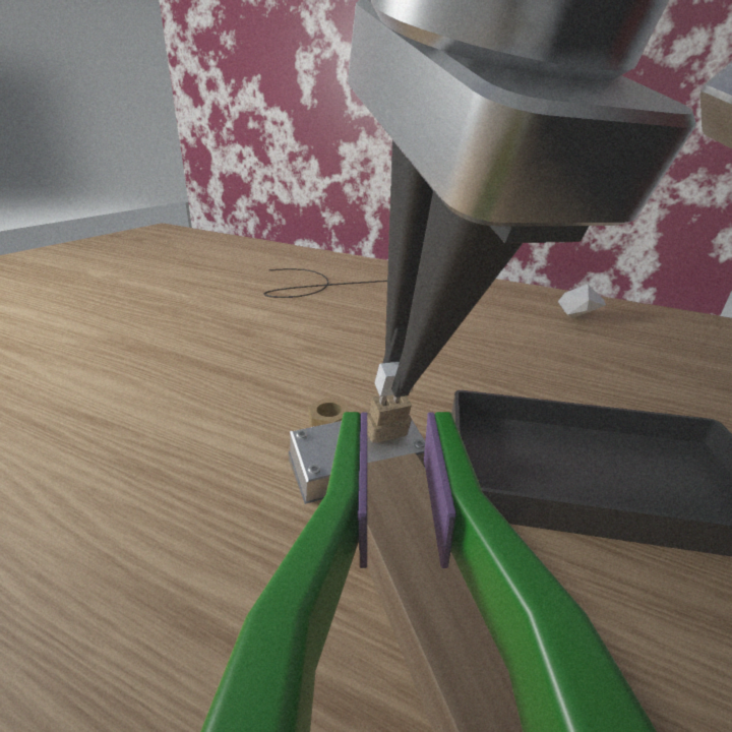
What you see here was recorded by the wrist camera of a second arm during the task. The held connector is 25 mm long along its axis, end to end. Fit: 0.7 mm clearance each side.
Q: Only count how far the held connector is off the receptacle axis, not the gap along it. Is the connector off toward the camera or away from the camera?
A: toward the camera

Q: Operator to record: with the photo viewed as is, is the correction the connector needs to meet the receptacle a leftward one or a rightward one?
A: Rightward

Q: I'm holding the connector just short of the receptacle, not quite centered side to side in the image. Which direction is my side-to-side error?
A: Leftward.

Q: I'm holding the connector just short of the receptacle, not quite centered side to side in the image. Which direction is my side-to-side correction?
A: Rightward.
